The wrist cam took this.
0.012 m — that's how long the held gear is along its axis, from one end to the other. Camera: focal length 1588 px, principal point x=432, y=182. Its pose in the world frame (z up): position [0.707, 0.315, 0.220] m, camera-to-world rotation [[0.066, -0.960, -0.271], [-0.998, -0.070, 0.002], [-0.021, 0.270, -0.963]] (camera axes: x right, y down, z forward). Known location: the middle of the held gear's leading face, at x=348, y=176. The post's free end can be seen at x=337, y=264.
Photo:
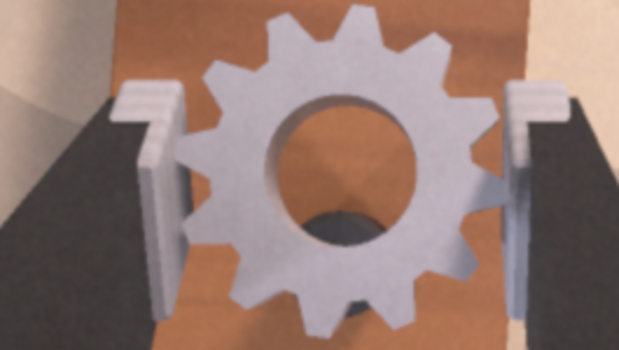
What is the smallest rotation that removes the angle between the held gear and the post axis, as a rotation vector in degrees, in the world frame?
[0, -1, 0]

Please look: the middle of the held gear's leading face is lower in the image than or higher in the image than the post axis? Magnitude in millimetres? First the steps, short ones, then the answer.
Leading end at x=348, y=176, post at x=337, y=264
Gap along the axis ≈ 19.4 mm
Pushed straight on, it lands at x=357, y=181
Its miss has a component of 82.8 px toward the top of the picture
Scale that way ≈ 9.41 px/mm
Offset = 82.8 / 9.41 = 8.8 mm
Answer: 8.8 mm higher

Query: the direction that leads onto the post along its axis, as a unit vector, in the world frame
[-0.30, 0.00, -0.95]

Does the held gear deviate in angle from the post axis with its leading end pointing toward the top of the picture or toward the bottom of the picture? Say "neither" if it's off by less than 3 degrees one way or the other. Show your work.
Leading end at x=348, y=176
10 mm back along its center line: x=342, y=171
If it were straight, that would be at x=342, y=172
The difference has a component of 1.1 px toward the top of the picture
At about 11.38 px/mm, that's 1.1 / 11.38 = 0.1 mm
Its back end leans asin(0.1 / 10) = 1° that way, so its leading end points toward the bottom of the picture
Answer: neither

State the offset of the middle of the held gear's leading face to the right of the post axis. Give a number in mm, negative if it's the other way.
2.1

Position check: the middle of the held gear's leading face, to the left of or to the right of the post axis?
right

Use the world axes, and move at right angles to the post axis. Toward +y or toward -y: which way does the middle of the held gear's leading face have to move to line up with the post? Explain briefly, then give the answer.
Move to the right ≈ -2.1 mm, along [0.07, -1.00, -0.02]
Move toward the bottom of the picture ≈ 8.8 mm, along [-0.95, -0.07, 0.30]
y: -2.1 × -1.0 + 8.8 × -0.07 = 1.5 mm
Answer: +y

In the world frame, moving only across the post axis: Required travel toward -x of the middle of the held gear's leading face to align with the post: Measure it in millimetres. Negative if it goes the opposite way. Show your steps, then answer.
Move to the right ≈ -2.1 mm, along [0.07, -1.00, -0.02]
Move toward the bottom of the picture ≈ 8.8 mm, along [-0.95, -0.07, 0.30]
x: -2.1 × 0.07 + 8.8 × -0.95 = -8.5 mm
Answer: 8.5
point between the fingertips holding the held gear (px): x=346, y=155
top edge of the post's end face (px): x=338, y=219
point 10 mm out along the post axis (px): x=332, y=267
